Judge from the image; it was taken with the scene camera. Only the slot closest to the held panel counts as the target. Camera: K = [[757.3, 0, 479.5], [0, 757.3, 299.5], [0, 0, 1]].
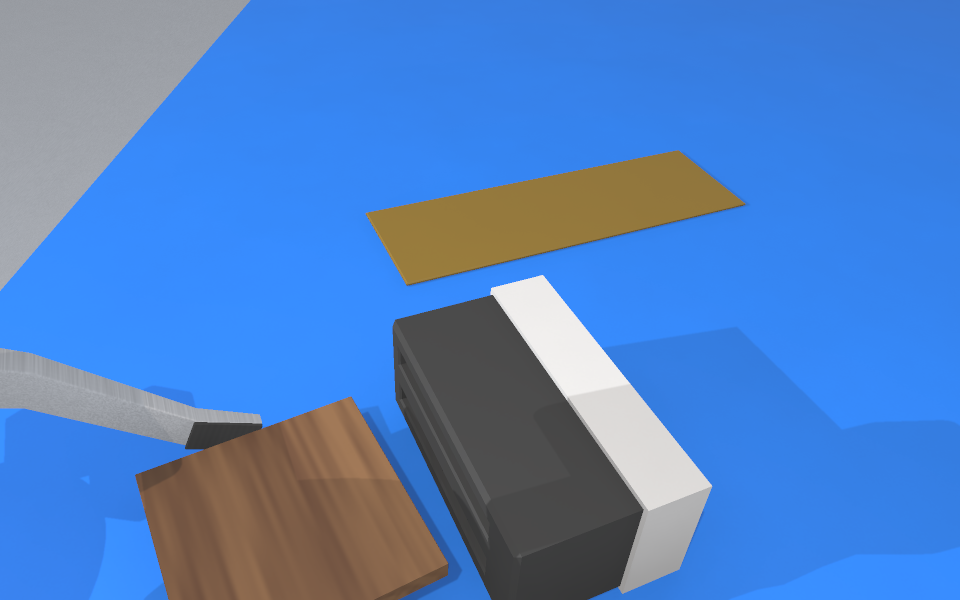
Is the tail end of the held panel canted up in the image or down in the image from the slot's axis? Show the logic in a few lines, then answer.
Leading end at (395, 477)
50 mm back along its center line: (221, 550)
If it were straight, that would be at (217, 536)
The difference has a component of 14.9 px down in the image
At about 3.86 px/mm, that's 14.9 / 3.86 = 3.9 mm
Its tail end leans asin(3.9 / 50) = 4° that way, so its leading end points up in the image
=> Down

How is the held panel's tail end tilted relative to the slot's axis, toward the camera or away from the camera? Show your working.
If it were straight, the held panel would be seen about 80° from end-on
It's seen about 77° from end-on
Its tail end leans 80 - 77 = 3° toward the camera, so its leading end points away from the camera
=> Toward

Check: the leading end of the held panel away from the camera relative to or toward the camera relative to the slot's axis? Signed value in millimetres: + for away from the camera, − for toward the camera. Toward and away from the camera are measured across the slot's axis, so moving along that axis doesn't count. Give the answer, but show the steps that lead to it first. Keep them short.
Leading end at (395, 477), slot at (437, 469)
Gap along the axis ≈ 13.1 mm
Pushed straight in, it lands at (437, 463)
Its miss has a component of 1.6 px toward the camera
Scale that way ≈ 0.78 px/mm
Offset = 1.6 / 0.78 = 2.1 mm
=> -2.1

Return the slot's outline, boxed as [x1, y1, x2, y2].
[399, 384, 485, 572]

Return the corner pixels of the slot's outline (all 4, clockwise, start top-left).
(399, 384), (485, 557), (484, 572), (400, 399)

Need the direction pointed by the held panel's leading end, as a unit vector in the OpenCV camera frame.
[0.87, -0.29, 0.40]

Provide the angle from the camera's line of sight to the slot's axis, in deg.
77 degrees

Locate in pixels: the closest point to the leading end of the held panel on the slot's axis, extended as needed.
(396, 483)
